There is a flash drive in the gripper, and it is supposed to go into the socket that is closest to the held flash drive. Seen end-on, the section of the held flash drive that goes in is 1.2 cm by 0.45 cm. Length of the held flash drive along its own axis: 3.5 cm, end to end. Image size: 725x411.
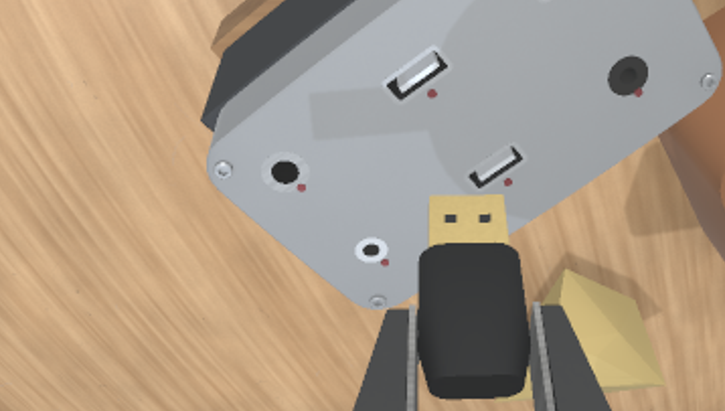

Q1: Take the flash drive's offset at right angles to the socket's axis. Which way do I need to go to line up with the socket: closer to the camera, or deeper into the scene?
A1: Closer to the camera.
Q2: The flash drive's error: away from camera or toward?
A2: Away from the camera.
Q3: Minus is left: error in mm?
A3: 2 mm
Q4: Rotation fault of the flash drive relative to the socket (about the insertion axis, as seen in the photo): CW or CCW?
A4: CW
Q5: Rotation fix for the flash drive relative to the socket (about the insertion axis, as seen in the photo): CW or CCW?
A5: CCW
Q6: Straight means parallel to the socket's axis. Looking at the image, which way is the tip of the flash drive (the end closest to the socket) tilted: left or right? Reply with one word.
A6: right
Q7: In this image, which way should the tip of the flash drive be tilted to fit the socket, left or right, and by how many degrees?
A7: Left, 8.9 degrees
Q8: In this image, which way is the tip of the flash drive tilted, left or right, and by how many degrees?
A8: Right, 8.9 degrees
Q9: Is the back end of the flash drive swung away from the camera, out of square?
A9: Yes
